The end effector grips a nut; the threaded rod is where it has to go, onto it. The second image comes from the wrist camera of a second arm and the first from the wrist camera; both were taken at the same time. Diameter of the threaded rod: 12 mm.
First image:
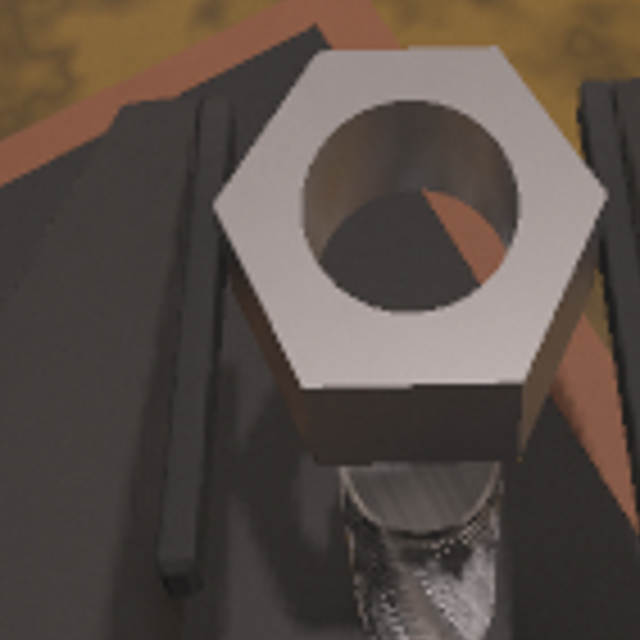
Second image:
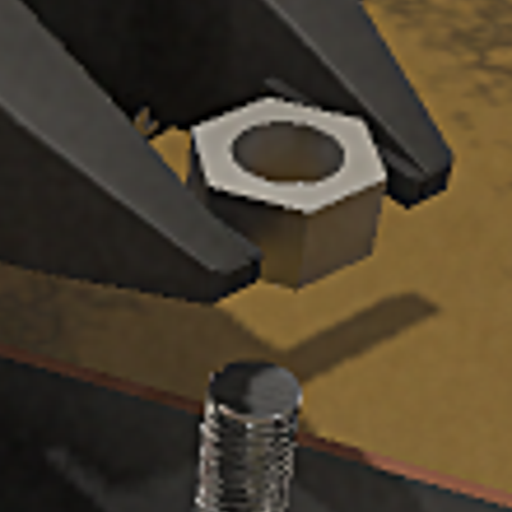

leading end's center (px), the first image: (414, 287)
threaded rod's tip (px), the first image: (419, 443)
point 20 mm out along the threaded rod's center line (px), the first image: (415, 311)
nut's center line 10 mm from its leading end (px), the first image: (410, 201)
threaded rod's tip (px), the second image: (255, 388)
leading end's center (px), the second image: (276, 231)
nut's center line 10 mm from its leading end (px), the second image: (287, 154)
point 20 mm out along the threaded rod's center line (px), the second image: (273, 254)
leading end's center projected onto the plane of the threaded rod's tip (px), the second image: (255, 388)
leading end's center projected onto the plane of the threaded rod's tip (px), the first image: (419, 442)

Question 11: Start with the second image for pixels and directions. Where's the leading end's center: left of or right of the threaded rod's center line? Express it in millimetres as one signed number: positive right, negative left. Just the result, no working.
0.0
